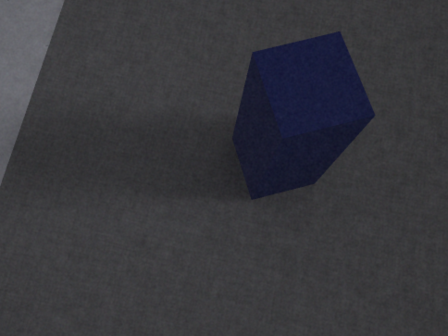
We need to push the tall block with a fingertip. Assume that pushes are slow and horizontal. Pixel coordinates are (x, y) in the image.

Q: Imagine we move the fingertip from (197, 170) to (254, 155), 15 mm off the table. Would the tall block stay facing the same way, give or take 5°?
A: Yes.
